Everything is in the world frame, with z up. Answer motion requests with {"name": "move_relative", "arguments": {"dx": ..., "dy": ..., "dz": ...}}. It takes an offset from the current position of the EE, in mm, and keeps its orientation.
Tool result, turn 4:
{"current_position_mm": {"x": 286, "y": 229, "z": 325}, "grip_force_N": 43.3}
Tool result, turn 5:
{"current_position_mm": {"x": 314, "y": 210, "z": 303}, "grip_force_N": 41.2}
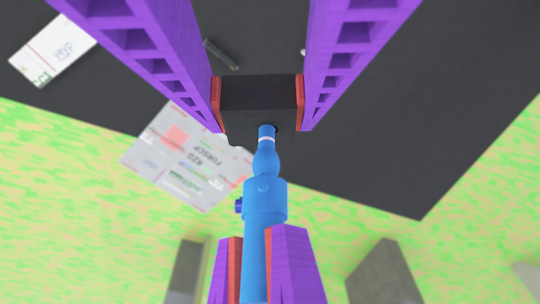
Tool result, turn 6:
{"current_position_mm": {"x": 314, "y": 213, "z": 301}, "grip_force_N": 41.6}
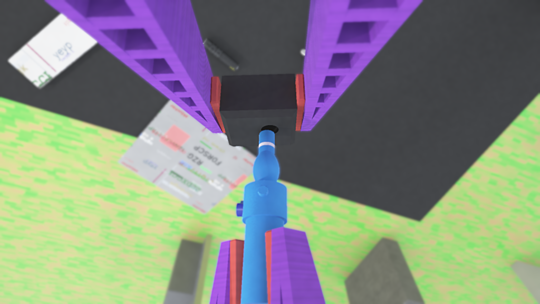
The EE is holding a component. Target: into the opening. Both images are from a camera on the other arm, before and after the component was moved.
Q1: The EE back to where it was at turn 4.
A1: {"name": "move_relative", "arguments": {"dx": -28, "dy": 16, "dz": 24}}
